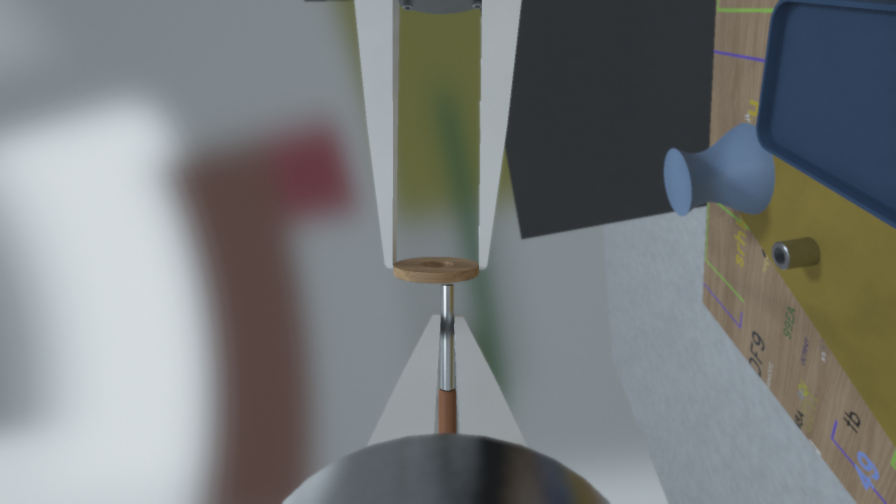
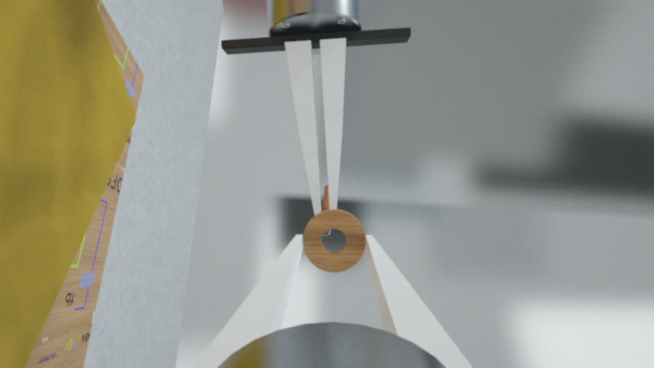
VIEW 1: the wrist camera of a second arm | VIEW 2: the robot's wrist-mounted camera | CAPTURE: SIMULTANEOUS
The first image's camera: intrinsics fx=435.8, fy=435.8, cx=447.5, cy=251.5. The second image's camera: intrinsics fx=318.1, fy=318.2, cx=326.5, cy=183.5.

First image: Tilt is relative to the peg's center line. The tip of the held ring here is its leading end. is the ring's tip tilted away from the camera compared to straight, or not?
yes
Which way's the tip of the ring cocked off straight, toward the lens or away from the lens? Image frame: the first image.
Away
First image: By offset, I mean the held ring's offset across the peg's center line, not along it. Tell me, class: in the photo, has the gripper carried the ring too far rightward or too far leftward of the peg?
It has carried it too far leftward.
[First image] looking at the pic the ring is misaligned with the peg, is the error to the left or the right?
to the left
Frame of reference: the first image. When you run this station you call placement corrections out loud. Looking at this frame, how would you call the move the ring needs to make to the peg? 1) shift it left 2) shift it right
2
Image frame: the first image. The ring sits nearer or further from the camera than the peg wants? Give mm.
Further, 4.2 mm.
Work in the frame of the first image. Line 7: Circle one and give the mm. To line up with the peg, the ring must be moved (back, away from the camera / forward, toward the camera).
Forward, toward the camera, 4.2 mm
